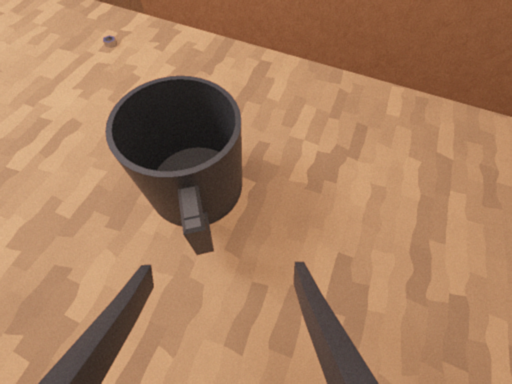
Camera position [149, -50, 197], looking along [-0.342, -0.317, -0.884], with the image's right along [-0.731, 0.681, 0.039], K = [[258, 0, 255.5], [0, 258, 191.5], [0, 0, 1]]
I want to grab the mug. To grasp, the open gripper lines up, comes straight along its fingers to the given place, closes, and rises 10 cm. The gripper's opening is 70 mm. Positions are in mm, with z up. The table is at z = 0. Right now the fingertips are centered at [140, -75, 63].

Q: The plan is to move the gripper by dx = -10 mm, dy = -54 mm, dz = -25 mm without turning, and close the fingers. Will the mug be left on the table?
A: No

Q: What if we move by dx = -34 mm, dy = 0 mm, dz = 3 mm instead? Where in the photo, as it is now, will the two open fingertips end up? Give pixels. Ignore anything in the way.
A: [206, 229] and [337, 228]

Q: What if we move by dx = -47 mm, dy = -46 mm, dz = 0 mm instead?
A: [177, 164] and [291, 164]

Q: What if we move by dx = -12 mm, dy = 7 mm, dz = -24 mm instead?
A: [190, 278] and [309, 275]

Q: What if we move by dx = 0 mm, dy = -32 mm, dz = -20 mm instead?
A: [133, 240] and [249, 238]
